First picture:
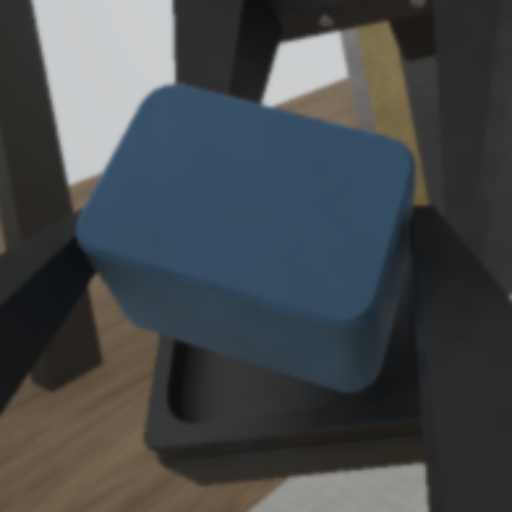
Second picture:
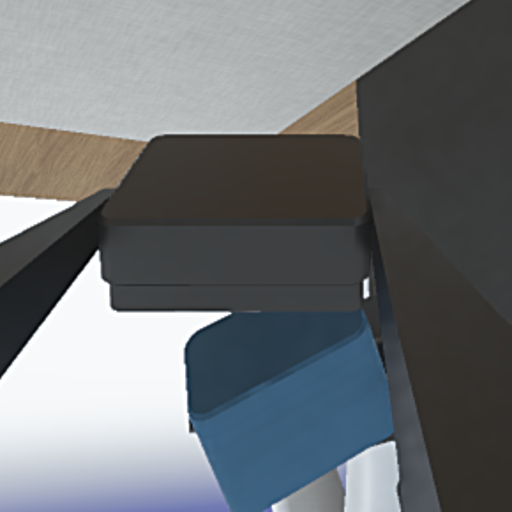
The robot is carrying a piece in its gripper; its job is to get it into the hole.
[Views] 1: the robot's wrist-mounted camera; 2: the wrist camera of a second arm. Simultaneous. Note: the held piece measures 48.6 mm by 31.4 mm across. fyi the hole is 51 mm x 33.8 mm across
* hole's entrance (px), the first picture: (287, 320)
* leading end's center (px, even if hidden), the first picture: (270, 272)
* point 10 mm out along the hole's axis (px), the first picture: (268, 302)
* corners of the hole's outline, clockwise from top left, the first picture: (185, 257), (404, 222), (410, 397), (161, 426)
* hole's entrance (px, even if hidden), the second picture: (248, 255)
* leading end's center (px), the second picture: (271, 331)
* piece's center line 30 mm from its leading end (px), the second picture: (304, 418)
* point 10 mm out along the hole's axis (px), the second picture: (248, 289)
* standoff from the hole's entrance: 22.9 mm
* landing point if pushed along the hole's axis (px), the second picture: (270, 255)
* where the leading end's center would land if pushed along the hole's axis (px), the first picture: (314, 317)
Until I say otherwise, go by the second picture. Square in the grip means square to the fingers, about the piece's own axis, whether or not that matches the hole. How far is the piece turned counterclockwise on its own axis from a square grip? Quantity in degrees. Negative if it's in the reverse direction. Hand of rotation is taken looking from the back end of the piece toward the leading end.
-16
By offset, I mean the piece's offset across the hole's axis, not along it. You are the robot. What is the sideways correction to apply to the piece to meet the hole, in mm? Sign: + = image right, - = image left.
-5.7 mm
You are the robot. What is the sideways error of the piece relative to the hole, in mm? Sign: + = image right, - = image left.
+5.7 mm
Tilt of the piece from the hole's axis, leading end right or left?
left
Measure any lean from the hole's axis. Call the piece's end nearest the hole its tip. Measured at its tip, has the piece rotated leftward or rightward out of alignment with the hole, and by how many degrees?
Leftward, 17°
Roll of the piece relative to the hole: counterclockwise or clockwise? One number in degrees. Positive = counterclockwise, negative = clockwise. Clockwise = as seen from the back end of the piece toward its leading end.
-17
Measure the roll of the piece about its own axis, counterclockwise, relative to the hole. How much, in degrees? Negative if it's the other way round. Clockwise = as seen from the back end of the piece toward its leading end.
-17
